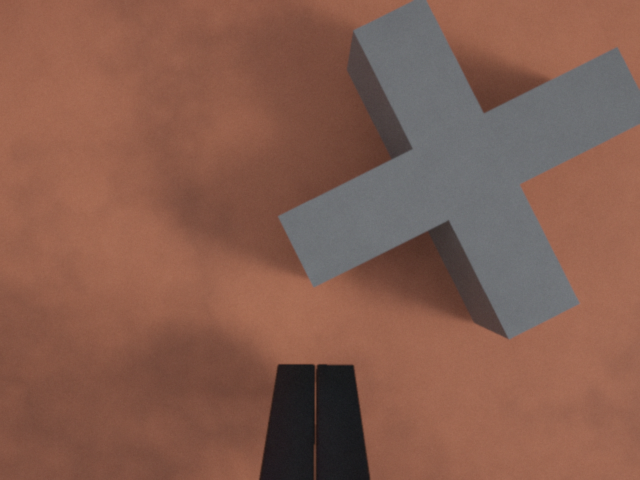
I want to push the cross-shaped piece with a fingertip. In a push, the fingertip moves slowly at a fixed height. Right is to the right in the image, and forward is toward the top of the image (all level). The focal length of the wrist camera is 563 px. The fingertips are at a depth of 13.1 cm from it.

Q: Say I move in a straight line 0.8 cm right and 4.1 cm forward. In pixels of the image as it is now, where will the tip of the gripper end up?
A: (351, 221)

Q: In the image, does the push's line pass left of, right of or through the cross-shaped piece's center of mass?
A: Left of it

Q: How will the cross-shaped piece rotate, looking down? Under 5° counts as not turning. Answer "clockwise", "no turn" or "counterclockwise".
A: clockwise
